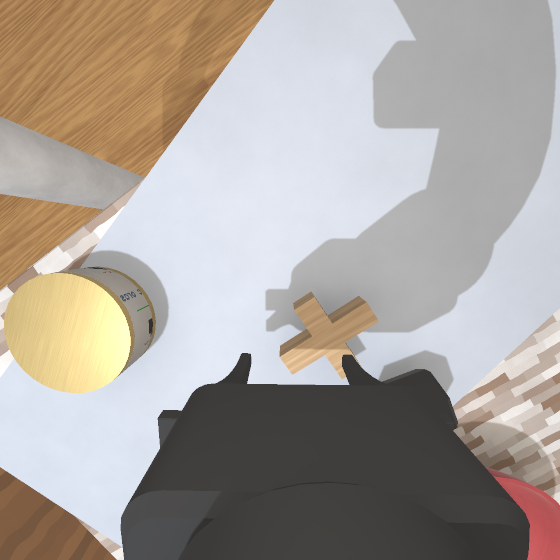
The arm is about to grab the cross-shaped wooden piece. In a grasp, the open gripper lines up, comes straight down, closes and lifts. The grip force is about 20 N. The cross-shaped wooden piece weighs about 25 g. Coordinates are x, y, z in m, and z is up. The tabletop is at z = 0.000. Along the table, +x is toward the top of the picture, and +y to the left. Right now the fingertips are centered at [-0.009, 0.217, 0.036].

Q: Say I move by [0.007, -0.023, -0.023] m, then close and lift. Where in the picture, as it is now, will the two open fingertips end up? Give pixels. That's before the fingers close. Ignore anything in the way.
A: [284, 337] and [365, 337]

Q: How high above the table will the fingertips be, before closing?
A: 0.013 m

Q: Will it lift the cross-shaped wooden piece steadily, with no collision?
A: Yes.

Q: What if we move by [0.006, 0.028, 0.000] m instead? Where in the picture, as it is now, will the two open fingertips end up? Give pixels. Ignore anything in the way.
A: [209, 350] and [300, 351]

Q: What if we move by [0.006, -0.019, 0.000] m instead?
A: [278, 351] and [370, 352]

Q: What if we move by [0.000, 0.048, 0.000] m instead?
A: [180, 359] and [271, 360]

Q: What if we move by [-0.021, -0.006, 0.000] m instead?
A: [260, 387] and [349, 388]

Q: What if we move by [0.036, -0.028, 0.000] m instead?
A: [294, 307] and [388, 308]

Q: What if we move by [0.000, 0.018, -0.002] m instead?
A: [225, 358] and [314, 359]

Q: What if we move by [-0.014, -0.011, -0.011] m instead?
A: [268, 370] and [352, 371]

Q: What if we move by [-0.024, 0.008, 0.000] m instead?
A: [240, 392] and [329, 393]
